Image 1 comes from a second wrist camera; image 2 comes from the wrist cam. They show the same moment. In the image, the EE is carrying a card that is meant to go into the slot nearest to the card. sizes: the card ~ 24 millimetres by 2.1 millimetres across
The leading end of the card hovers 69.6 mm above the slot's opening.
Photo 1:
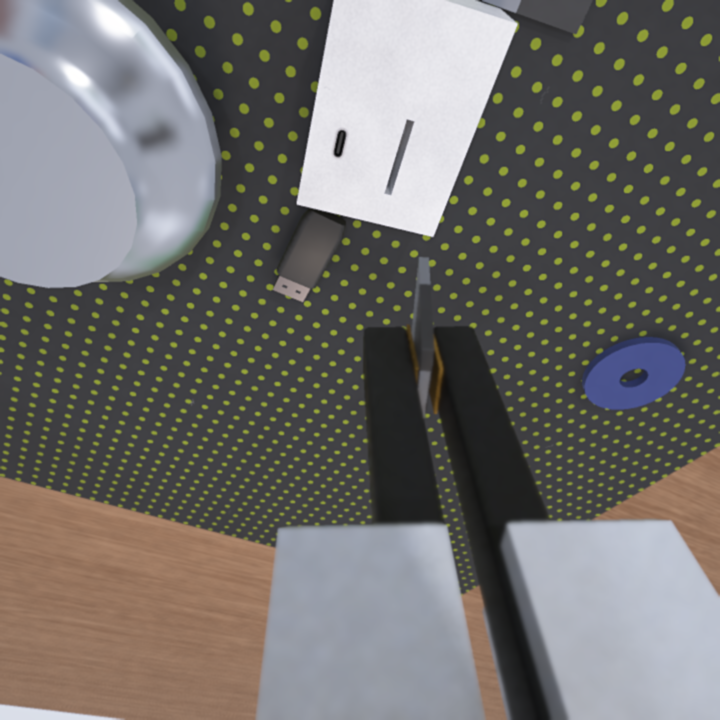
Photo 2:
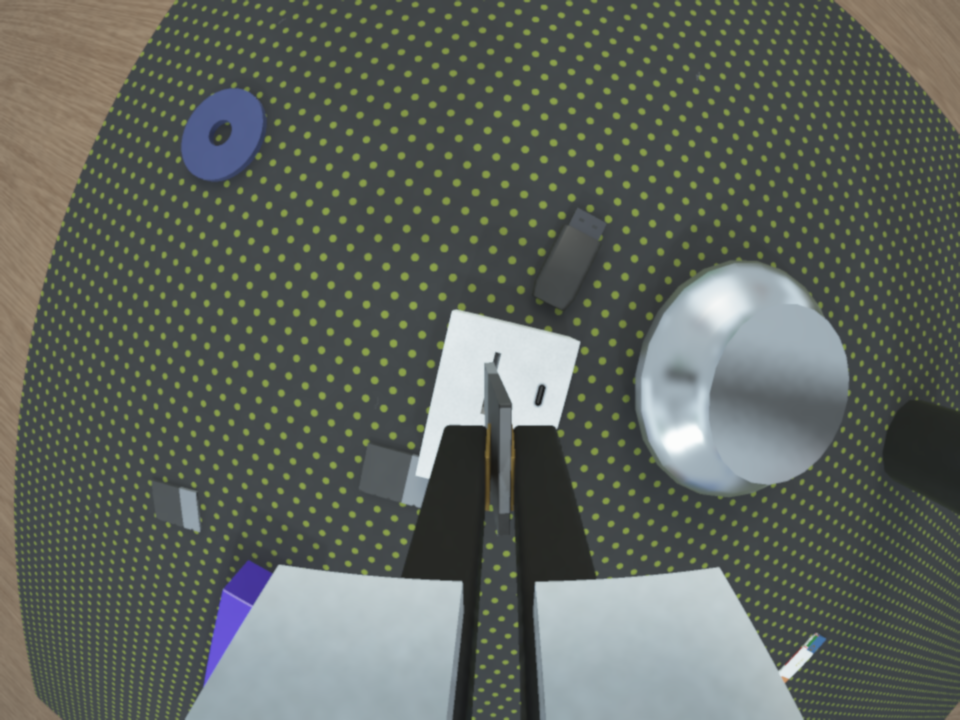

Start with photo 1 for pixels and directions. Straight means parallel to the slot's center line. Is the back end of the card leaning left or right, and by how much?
Left, 3°
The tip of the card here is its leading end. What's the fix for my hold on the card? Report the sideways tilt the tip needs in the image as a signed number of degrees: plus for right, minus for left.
-3°
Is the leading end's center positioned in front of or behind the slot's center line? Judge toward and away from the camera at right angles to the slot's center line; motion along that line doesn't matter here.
behind
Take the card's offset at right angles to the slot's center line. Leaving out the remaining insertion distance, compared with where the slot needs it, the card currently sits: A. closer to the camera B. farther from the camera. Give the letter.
B
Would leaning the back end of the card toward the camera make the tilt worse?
Yes
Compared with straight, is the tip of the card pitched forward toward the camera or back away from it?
The tip is pitched back away from the camera.
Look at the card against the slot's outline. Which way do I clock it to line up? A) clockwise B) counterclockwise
A
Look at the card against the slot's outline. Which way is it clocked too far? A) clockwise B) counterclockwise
B
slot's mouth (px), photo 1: (398, 159)
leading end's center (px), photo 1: (418, 304)
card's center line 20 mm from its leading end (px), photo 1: (420, 360)
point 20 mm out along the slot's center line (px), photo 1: (402, 186)
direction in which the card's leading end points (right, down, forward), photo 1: [0.08, -0.63, 0.78]
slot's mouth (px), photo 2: (490, 383)
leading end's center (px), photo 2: (488, 414)
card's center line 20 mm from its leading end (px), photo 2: (497, 446)
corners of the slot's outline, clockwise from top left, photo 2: (495, 351), (501, 353), (486, 415), (479, 413)
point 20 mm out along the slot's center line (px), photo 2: (491, 394)
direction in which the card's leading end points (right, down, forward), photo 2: [-0.06, -0.19, 0.98]
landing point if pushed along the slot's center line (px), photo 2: (487, 369)
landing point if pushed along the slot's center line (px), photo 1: (401, 176)
